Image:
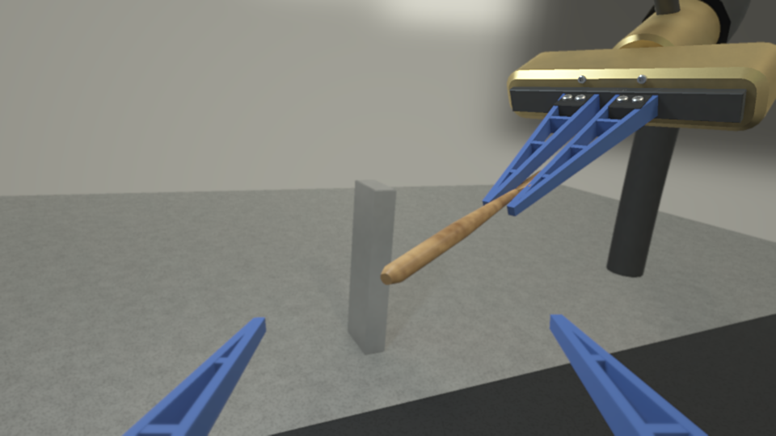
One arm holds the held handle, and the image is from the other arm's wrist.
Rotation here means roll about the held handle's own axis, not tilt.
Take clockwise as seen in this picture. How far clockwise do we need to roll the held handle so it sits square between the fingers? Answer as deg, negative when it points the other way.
27.3
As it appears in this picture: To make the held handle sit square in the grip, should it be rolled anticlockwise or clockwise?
Clockwise
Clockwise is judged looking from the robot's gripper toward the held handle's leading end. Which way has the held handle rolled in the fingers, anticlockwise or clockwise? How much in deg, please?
27.3° clockwise
